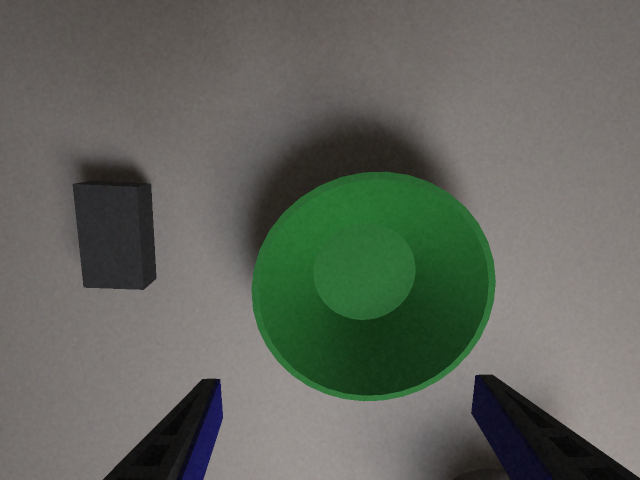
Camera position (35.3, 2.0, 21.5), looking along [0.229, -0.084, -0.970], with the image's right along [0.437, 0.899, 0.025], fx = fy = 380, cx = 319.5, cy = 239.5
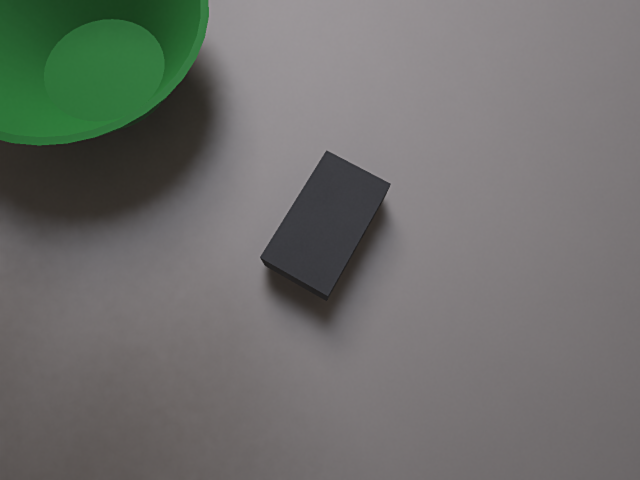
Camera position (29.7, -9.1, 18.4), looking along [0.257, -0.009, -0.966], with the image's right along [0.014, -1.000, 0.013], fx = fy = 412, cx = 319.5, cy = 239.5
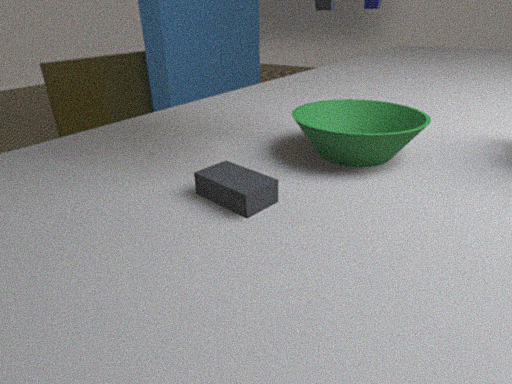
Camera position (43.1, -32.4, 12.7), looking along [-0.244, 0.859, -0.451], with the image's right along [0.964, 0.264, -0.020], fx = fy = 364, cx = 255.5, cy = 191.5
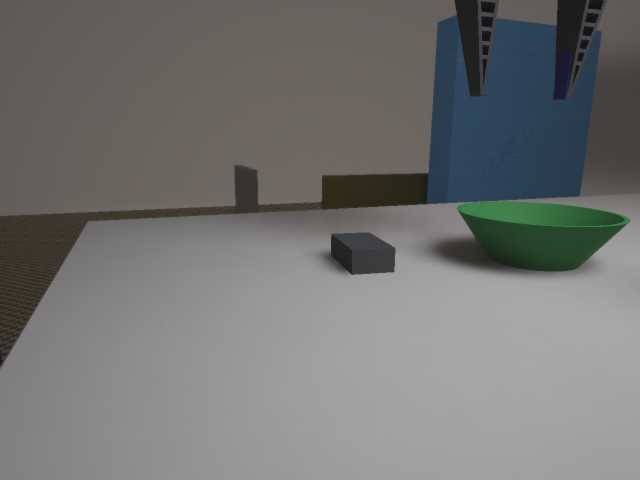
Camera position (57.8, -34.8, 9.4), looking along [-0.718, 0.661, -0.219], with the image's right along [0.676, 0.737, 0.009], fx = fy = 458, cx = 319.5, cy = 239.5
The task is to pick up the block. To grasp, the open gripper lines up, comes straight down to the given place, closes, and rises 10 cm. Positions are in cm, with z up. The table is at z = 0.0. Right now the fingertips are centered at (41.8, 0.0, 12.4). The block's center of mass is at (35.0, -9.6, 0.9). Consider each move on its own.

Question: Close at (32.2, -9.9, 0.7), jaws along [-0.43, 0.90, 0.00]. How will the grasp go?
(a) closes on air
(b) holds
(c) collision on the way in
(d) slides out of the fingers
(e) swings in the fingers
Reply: d

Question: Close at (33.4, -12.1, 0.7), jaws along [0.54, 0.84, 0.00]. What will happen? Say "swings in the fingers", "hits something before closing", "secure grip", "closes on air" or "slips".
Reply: hits something before closing

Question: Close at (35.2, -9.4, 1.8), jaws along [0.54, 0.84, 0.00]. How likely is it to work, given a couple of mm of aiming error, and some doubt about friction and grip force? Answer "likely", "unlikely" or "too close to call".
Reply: too close to call

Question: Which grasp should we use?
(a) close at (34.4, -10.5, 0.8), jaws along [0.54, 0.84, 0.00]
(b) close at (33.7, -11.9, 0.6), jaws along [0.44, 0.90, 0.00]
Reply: (a)

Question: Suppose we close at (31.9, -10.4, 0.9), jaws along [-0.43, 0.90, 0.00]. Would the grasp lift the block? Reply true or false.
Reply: false

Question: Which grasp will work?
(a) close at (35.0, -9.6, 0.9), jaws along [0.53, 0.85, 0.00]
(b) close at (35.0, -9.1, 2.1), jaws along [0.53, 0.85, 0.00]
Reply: (a)

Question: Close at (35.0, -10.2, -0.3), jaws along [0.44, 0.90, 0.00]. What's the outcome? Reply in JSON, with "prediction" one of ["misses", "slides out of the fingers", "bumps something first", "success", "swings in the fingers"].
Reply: {"prediction": "bumps something first"}

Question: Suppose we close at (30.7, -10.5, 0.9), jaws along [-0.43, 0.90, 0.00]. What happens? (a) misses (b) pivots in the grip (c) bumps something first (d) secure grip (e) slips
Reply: a

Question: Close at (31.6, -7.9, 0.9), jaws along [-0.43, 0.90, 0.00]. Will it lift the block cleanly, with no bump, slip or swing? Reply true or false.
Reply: false
